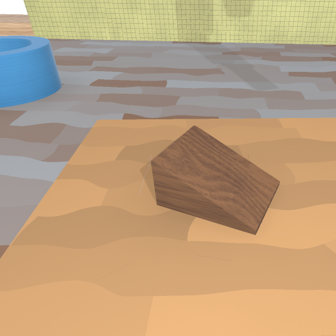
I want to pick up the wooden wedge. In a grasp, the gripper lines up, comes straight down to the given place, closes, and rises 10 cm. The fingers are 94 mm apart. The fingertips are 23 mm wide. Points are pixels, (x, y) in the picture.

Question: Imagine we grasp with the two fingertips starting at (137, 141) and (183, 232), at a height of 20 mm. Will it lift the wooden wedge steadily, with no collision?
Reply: No
